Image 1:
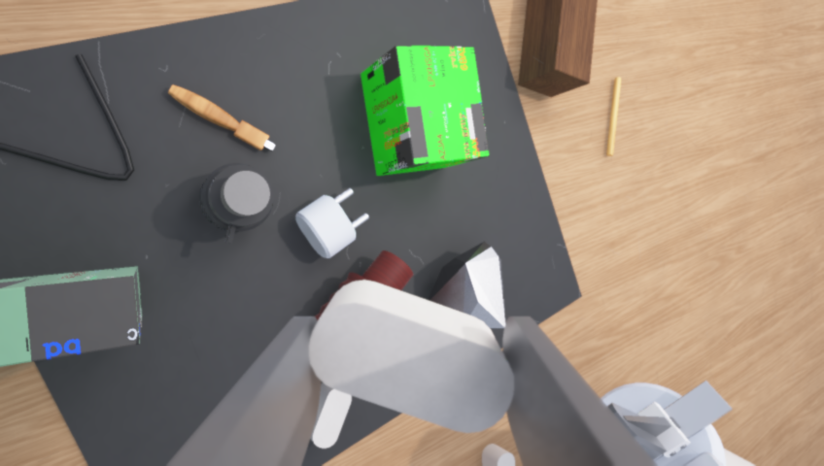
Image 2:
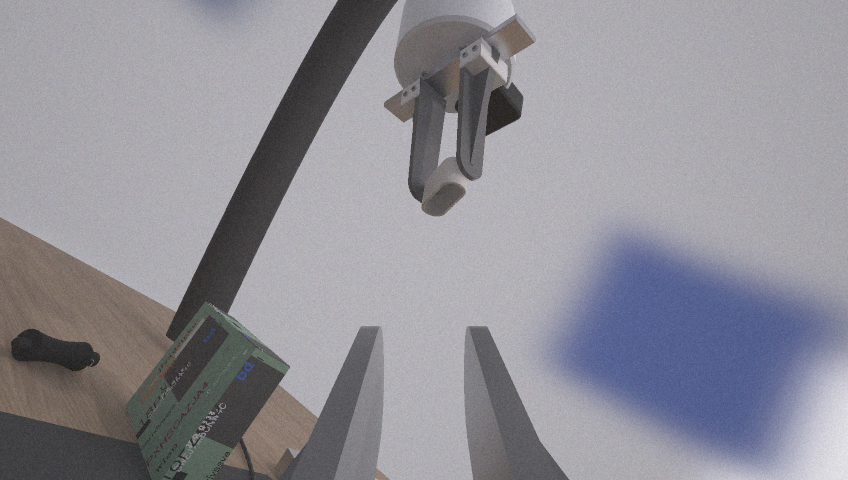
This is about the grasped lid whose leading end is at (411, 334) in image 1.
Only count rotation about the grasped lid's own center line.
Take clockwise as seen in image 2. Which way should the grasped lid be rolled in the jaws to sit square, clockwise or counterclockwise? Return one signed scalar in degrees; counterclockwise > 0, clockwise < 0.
-20
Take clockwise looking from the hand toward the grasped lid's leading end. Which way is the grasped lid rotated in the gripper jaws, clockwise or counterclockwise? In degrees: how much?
20° clockwise
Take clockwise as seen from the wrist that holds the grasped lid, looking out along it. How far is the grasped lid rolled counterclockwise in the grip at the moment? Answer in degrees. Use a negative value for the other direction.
-20
